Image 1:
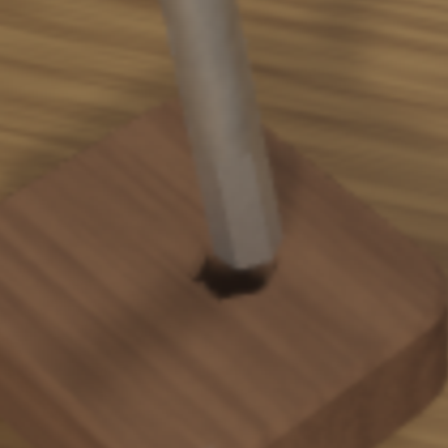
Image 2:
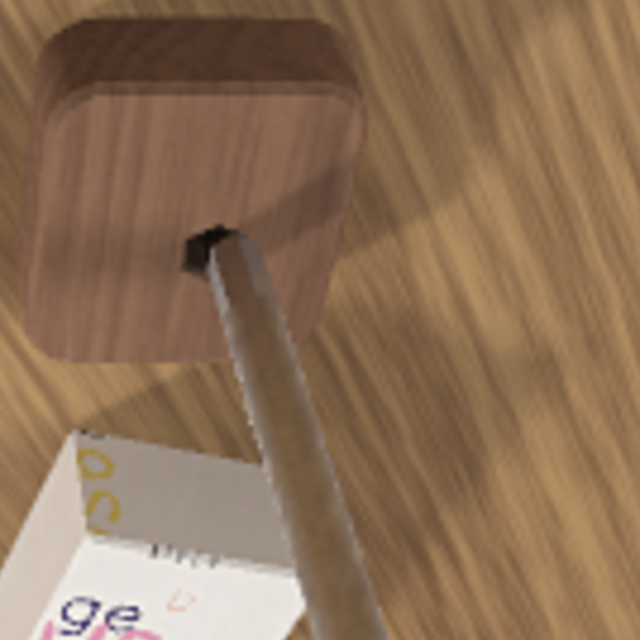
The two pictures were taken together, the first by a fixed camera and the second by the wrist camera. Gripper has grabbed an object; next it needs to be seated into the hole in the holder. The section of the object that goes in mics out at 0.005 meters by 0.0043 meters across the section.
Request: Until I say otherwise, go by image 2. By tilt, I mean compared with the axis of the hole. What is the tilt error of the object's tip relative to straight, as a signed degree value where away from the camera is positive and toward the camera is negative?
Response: +9°
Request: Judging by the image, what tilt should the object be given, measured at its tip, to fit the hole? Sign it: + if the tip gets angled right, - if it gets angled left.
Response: 3°
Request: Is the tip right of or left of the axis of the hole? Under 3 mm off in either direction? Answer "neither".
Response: neither
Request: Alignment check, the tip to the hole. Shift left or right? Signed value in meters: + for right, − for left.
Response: -0.001
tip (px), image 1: (249, 249)
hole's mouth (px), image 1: (234, 266)
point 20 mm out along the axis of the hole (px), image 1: (219, 60)
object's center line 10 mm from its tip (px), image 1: (226, 138)
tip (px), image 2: (233, 256)
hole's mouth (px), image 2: (215, 253)
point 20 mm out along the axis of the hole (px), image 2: (247, 414)
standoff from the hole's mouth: 0.001 m
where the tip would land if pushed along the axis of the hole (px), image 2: (232, 252)
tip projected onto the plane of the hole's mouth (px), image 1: (250, 254)
